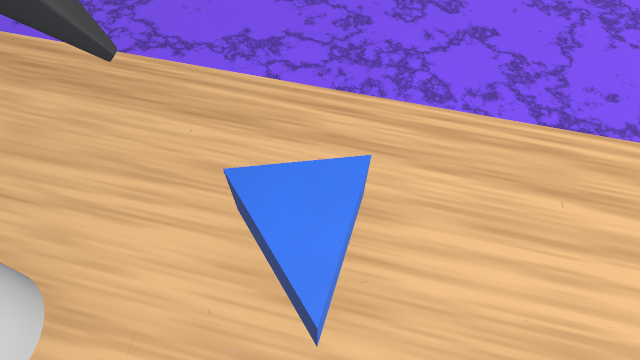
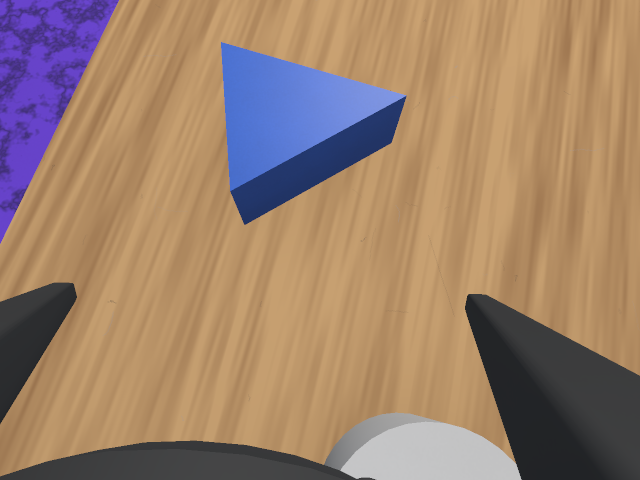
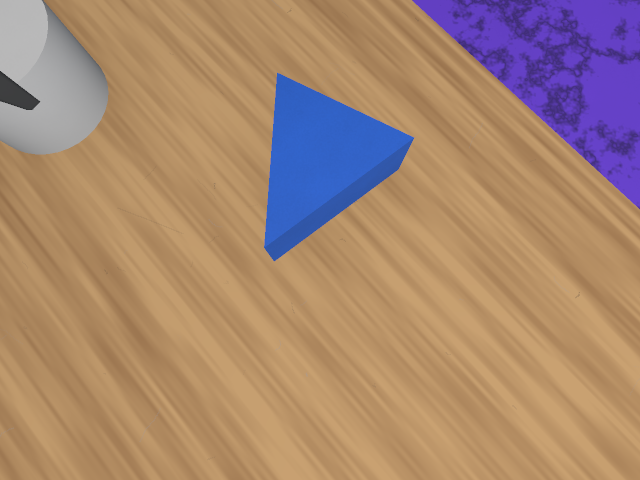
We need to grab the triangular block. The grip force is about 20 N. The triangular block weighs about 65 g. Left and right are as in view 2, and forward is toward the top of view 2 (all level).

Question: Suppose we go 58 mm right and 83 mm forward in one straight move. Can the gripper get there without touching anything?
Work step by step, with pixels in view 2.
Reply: Path of the gripper's tip: (271, 296) to (469, 29)
Height above the table: 65 mm to 65 mm
Nothing is in the way.
Answer: Yes.
